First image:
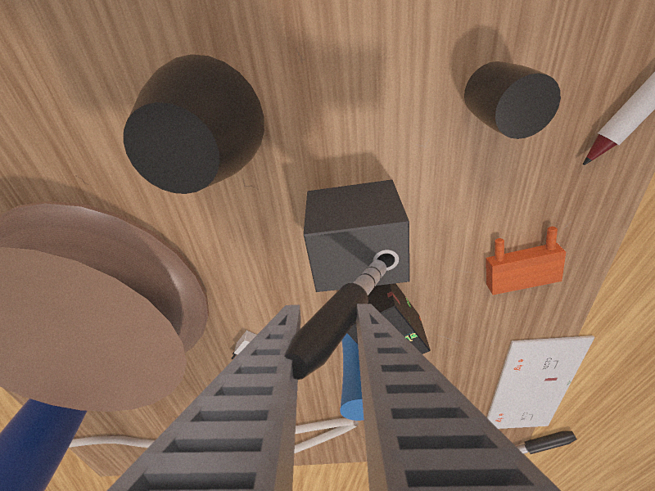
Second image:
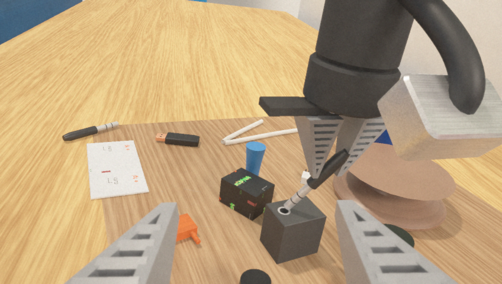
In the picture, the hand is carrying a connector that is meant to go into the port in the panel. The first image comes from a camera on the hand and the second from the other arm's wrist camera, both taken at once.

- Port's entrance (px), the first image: (385, 260)
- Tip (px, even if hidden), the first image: (379, 267)
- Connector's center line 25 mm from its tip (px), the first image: (358, 291)
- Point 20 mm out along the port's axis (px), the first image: (394, 296)
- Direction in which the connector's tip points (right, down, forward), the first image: [0.40, -0.26, 0.88]
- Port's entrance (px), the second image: (284, 210)
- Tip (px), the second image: (286, 207)
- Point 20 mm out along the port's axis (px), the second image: (288, 189)
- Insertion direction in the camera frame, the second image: [-0.13, 0.89, 0.43]
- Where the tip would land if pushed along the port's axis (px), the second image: (286, 208)
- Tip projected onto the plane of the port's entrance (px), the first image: (378, 265)

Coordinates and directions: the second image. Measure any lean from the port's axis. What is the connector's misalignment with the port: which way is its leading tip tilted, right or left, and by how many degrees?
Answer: Left, 30 degrees

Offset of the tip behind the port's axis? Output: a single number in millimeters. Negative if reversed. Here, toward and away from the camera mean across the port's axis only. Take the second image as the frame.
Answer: 3

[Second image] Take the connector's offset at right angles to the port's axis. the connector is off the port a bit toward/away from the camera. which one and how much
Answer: away, 3 mm

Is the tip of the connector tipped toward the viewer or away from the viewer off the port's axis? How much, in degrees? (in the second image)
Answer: 3° away

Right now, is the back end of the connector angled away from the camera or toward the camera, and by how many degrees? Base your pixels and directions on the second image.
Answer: Toward the camera, 3 degrees

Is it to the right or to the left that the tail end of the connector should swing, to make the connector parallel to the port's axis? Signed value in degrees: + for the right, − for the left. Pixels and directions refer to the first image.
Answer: 19

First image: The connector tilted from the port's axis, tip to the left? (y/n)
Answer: No
